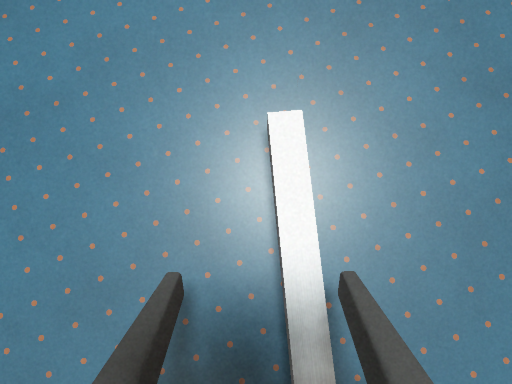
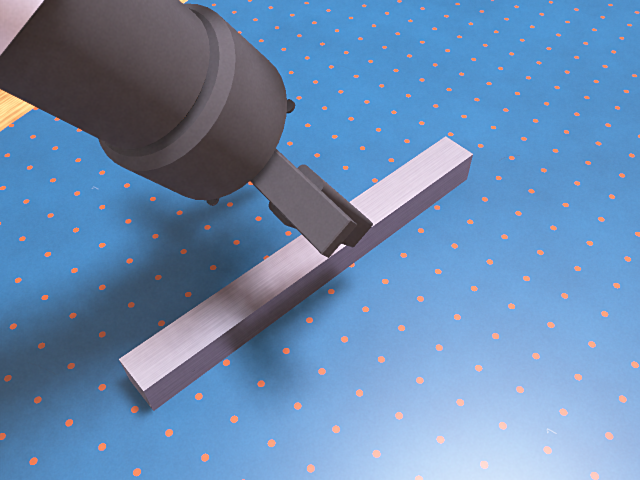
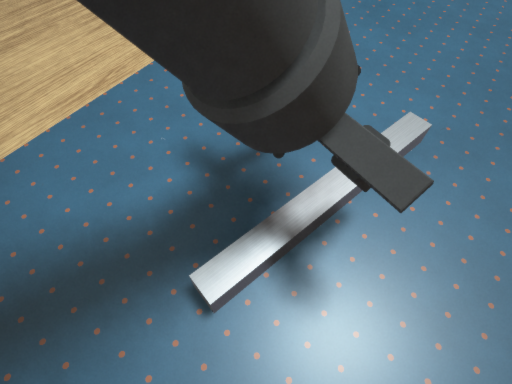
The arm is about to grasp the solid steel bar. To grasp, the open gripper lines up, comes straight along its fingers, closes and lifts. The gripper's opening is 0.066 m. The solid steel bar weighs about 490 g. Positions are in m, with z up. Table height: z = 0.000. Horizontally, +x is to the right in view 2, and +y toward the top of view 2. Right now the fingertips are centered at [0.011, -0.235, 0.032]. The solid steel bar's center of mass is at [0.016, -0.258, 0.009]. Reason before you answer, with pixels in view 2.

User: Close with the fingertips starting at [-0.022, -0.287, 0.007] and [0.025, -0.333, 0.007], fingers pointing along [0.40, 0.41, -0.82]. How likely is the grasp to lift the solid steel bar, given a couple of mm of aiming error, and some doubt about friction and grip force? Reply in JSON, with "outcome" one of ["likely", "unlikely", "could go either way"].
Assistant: Open fingertips: [232, 311] and [343, 412]
Their height above the table: 0.007 m
Way in: a finger hits the solid steel bar at [198, 318].
Answer: {"outcome": "unlikely"}
